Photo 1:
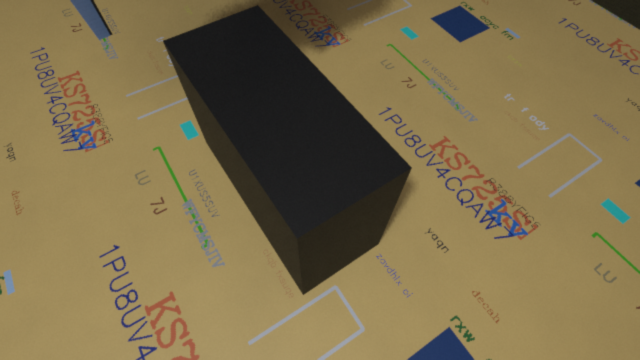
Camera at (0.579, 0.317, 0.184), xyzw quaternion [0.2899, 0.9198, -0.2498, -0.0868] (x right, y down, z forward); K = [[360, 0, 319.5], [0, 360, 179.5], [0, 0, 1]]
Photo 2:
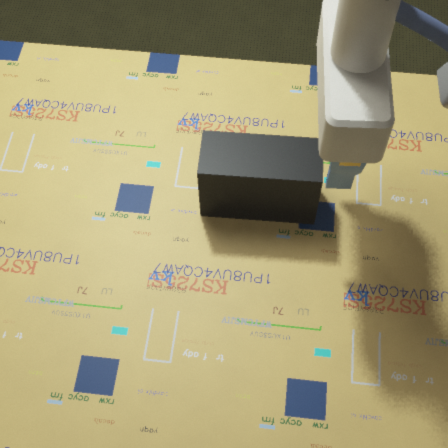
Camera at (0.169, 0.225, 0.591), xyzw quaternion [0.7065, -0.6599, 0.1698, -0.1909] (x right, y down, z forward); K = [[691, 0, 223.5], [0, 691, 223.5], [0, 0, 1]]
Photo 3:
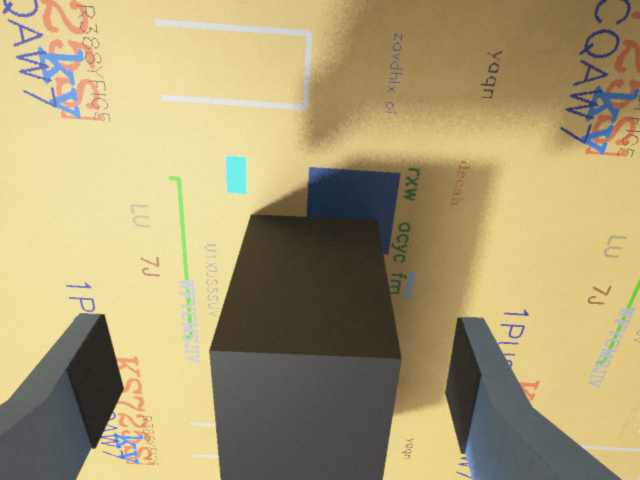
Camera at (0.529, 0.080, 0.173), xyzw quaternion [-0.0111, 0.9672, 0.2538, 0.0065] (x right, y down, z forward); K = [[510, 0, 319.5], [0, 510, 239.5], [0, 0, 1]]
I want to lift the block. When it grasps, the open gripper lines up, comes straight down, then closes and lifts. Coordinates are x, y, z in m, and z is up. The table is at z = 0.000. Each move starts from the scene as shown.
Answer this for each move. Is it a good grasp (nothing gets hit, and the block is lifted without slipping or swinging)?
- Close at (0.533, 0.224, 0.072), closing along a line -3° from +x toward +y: Yes
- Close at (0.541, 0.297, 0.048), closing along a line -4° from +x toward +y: No
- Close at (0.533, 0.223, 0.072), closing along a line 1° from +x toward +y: Yes
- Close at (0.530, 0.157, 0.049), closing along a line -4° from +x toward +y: No
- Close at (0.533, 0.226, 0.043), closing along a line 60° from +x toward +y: No
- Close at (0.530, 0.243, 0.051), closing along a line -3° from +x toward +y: Yes
